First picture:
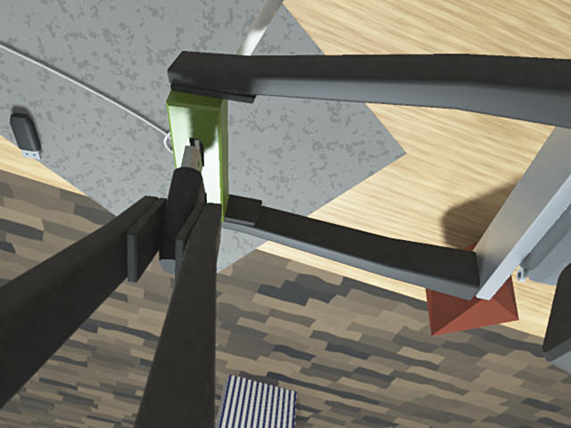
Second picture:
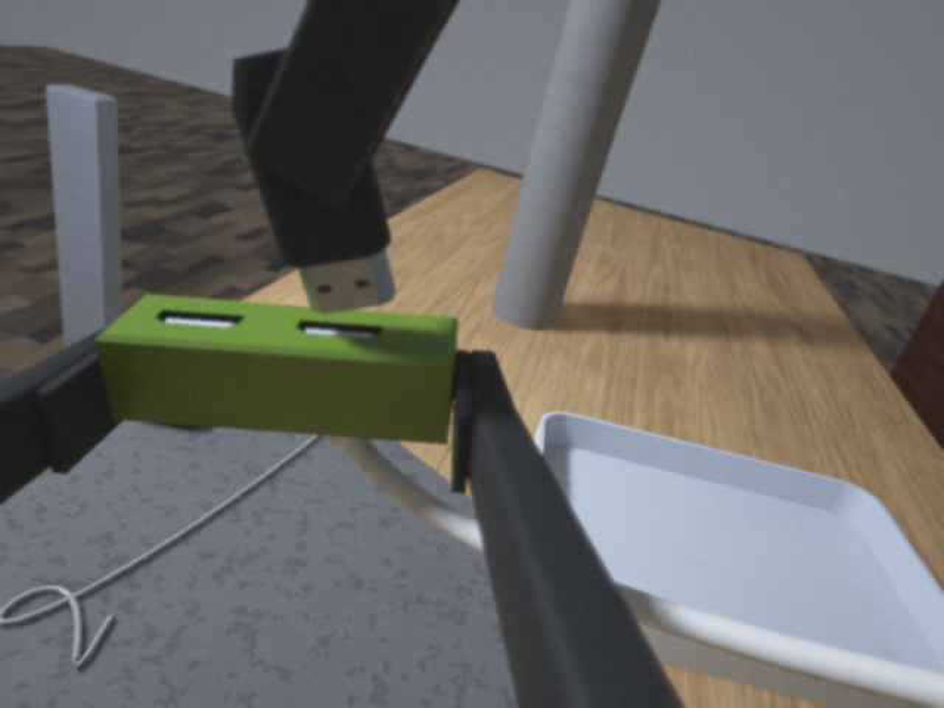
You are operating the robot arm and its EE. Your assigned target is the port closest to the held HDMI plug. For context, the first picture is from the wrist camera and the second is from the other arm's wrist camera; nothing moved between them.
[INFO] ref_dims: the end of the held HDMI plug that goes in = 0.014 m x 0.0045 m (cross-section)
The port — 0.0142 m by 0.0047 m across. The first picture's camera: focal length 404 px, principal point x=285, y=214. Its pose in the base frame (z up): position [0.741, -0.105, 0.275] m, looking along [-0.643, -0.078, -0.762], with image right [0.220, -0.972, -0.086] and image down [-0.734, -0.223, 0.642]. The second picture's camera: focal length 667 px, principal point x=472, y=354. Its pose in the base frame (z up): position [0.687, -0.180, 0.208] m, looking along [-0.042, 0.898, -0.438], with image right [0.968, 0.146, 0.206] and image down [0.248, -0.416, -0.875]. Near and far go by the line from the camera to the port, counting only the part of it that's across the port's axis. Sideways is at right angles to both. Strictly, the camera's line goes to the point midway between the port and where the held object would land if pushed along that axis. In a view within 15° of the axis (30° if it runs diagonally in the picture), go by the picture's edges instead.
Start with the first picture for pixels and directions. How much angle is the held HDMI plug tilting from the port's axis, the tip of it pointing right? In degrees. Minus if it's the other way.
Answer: -5

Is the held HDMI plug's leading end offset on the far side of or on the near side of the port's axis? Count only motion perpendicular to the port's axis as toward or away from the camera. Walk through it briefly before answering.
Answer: The first picture: tip at x=194, y=158, port at x=197, y=154
The second picture: tip at x=353, y=304, port at x=338, y=329
Let g be the gap along the axis, d the offset away from the first picture's camera, and s the offset to the right in the first picture
s ≈ -0.4 mm
In the first picture it looks 1.4 mm out along the axis: 0.68 g + 0.73 d = 1.4
In the second picture it looks 2.4 mm across the axis (right is positive): -0.87 d - 0.49 s = 2.4
Solving: g = 4.8 mm, d = -2.5 mm
=> Near side

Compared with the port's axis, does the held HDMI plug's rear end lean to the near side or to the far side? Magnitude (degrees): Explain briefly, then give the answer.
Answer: If it were straight, the held HDMI plug would be seen about 43° from end-on
It's seen about 56° from end-on
Its rear end leans 56 - 43 = 13° to the far side, so its tip points to the near side
=> 13° to the far side

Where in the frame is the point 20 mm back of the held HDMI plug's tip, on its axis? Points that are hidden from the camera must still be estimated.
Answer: x=184, y=210

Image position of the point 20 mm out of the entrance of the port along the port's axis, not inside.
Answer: x=184, y=196

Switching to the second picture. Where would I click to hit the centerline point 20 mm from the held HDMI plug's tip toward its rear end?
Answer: x=318, y=184

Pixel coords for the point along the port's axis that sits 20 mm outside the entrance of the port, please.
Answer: x=334, y=212

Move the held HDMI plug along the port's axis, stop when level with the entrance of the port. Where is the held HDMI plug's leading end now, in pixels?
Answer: x=353, y=331

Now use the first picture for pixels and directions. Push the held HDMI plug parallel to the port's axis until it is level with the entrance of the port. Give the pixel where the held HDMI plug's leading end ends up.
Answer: x=197, y=148
